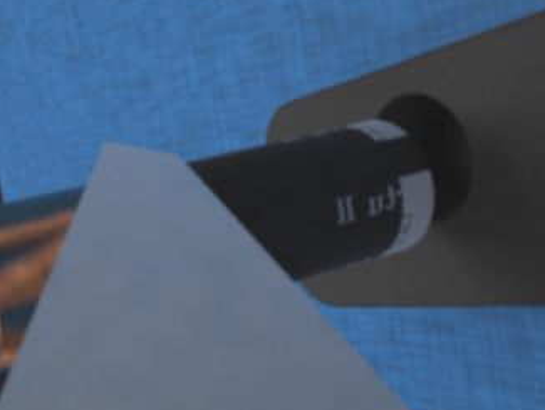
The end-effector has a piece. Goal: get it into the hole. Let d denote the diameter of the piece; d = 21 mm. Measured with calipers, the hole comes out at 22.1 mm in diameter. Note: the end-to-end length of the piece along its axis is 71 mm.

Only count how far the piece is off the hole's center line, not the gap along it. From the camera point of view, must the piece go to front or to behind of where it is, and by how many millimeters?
To behind, 2.9 mm
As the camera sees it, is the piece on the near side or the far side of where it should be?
the near side
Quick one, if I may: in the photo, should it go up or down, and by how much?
Up, 2.7 mm
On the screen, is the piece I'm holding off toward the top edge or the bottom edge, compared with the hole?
bottom
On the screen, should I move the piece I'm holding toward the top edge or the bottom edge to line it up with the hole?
top
